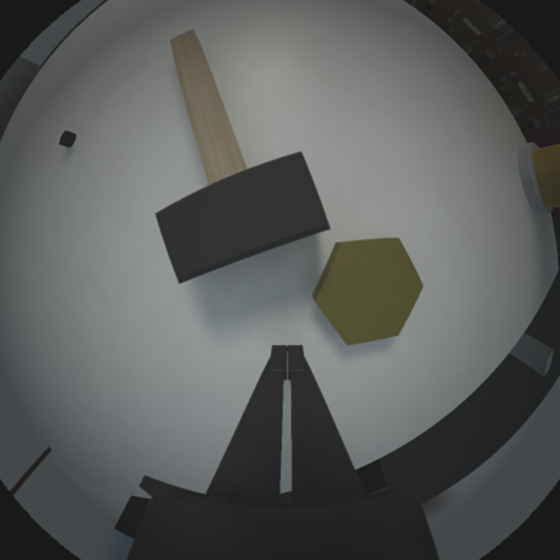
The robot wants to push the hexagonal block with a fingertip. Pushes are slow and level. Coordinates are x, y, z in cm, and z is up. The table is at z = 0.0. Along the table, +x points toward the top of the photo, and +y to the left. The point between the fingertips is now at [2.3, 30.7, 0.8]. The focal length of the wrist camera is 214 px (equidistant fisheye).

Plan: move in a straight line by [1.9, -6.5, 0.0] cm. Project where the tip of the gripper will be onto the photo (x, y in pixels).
[380, 322]

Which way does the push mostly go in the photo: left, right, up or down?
right

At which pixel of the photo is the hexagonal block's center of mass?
[370, 290]

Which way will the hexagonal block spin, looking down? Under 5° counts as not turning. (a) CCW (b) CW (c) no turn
a
